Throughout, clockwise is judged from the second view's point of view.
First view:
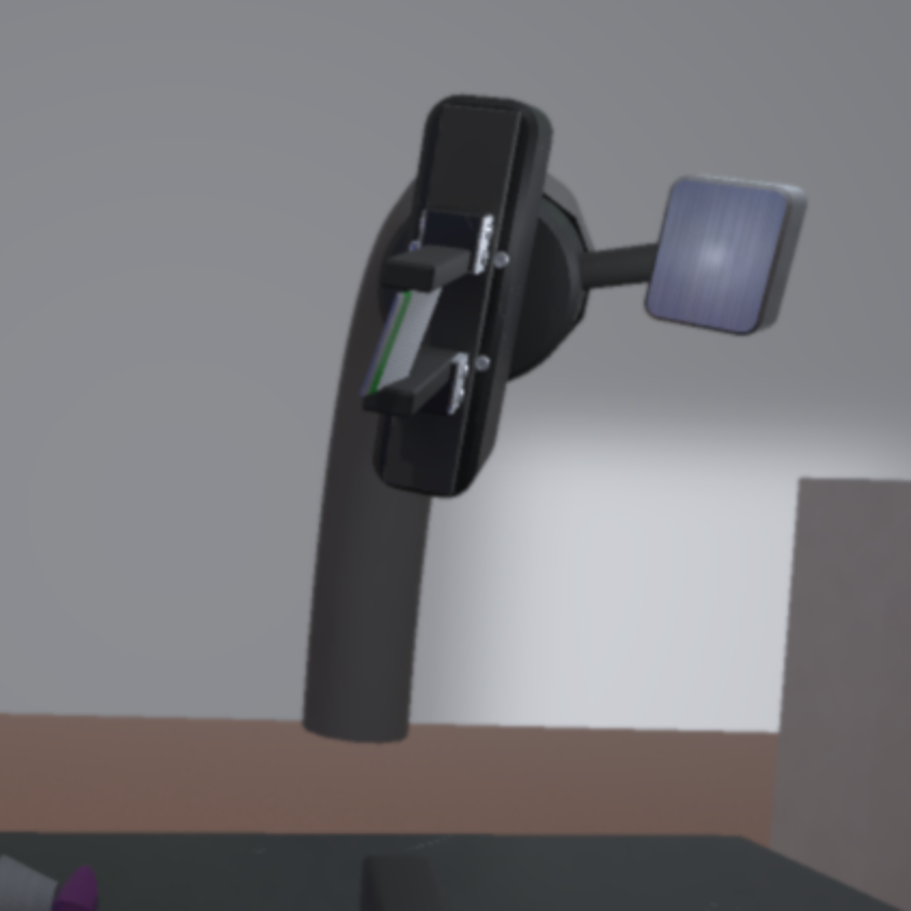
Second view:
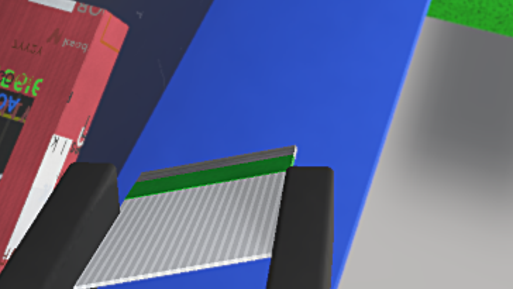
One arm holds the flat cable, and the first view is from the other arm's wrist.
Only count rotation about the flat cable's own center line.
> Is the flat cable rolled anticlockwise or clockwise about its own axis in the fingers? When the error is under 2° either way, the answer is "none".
Anticlockwise
